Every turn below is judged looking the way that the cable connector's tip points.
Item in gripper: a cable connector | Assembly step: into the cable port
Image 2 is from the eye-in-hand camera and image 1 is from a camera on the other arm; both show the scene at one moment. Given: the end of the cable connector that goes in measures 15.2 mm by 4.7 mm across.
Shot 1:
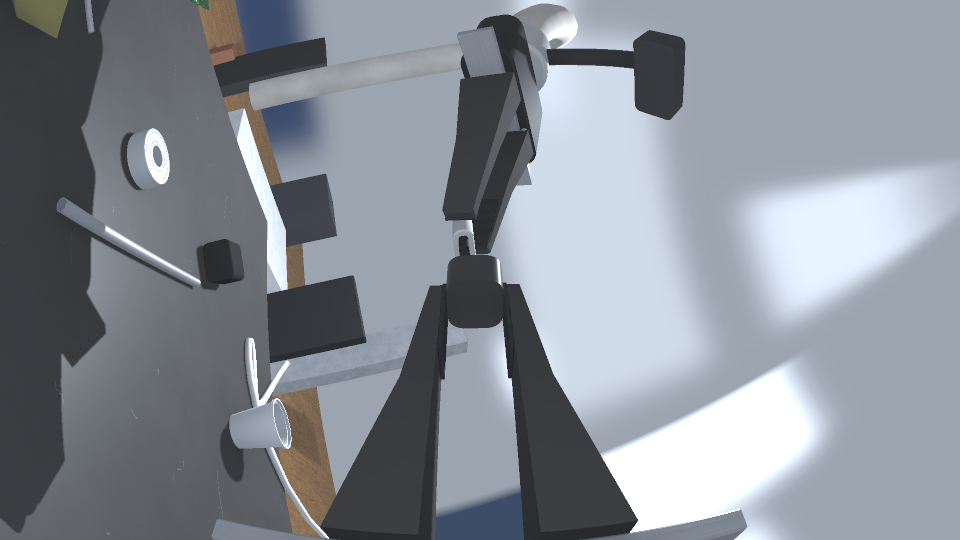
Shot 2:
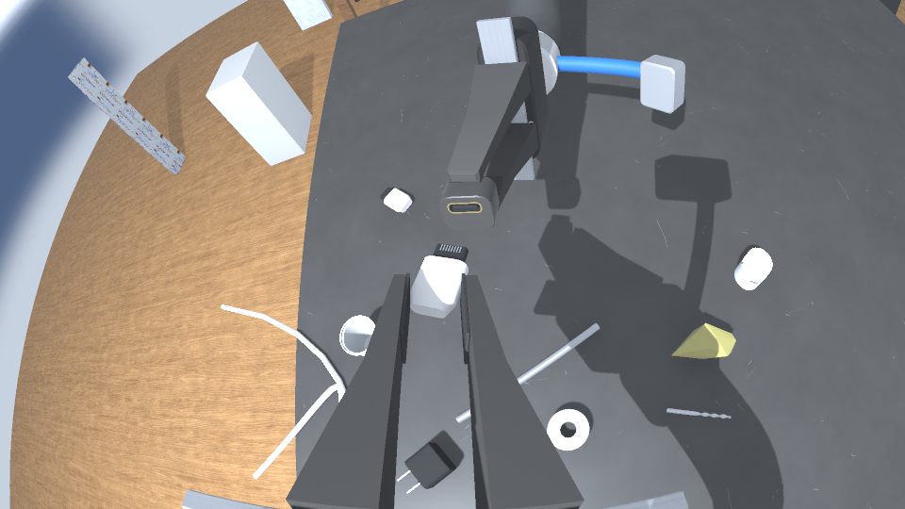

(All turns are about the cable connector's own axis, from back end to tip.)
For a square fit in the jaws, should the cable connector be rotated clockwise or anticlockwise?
Clockwise
